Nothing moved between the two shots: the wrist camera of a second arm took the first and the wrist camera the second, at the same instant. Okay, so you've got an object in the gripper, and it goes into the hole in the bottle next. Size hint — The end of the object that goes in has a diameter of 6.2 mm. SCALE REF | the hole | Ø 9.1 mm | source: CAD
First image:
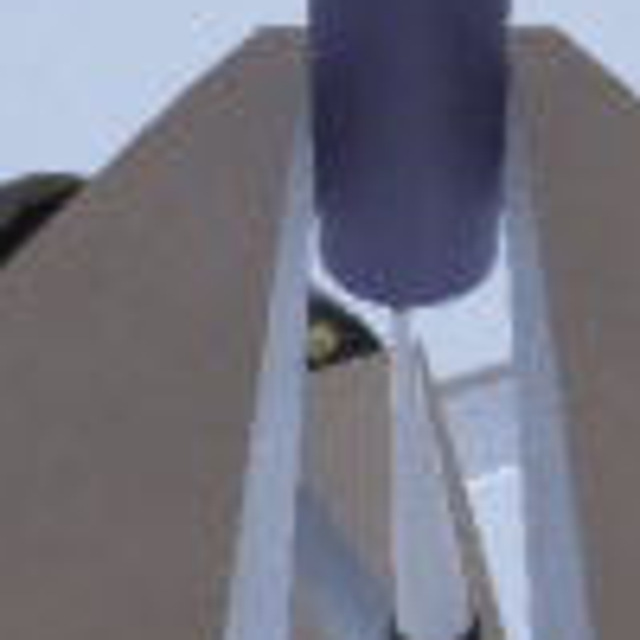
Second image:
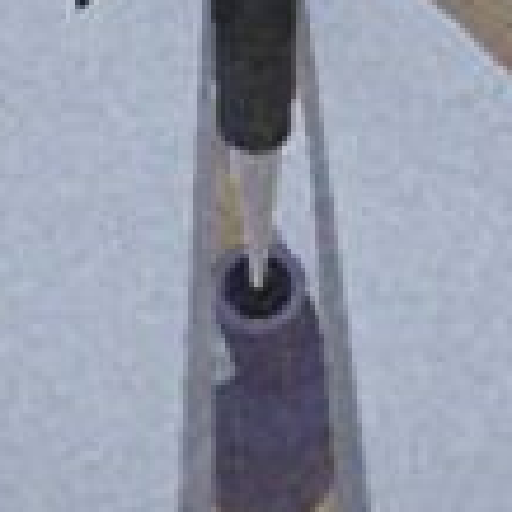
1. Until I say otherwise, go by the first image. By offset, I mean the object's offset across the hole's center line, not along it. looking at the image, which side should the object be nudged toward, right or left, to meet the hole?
right
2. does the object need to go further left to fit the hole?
no
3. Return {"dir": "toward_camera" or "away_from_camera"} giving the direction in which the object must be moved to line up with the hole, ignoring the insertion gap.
{"dir": "toward_camera"}
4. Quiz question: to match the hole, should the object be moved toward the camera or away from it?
Toward it
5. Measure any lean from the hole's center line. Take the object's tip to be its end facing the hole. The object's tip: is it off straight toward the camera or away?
Away, by 10°.
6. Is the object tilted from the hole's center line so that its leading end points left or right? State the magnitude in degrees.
Left, 5°
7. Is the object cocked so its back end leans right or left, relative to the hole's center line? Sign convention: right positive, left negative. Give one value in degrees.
5
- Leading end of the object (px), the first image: [398, 307]
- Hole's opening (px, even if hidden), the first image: [408, 246]
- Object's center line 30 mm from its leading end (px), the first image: [430, 595]
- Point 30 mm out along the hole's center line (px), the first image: [408, 509]
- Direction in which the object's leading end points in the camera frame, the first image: [-0.09, -0.87, -0.49]
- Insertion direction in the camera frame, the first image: [0.00, -0.78, -0.63]
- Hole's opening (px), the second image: [258, 286]
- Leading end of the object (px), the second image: [257, 281]
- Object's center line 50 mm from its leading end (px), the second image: [254, 22]
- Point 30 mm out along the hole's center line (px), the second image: [253, 202]
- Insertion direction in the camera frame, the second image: [0.04, 0.55, 0.84]
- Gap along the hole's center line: 8.2 mm
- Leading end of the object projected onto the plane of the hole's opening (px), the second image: [258, 301]
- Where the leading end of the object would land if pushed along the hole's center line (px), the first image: [397, 227]
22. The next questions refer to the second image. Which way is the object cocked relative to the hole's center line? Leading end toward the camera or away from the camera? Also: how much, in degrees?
Toward, 11°
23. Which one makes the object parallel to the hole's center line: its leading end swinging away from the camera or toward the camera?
Away
